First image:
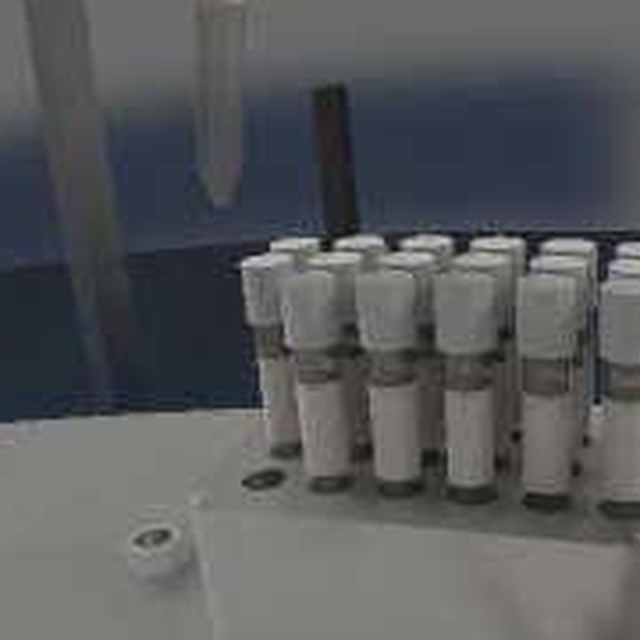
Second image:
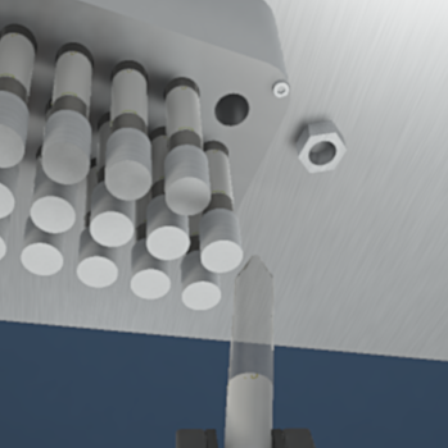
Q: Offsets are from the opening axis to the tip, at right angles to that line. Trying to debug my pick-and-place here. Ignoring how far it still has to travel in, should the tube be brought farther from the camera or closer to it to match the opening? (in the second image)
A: Closer
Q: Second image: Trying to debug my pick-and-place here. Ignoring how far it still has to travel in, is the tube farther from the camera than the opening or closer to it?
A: Farther
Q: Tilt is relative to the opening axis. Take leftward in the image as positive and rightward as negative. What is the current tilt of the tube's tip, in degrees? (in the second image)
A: -7°
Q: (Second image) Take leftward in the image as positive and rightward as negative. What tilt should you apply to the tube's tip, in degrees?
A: 7°
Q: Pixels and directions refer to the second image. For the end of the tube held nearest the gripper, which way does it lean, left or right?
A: left
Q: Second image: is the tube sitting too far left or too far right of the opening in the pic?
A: too far right
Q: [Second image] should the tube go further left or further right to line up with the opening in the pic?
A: further left
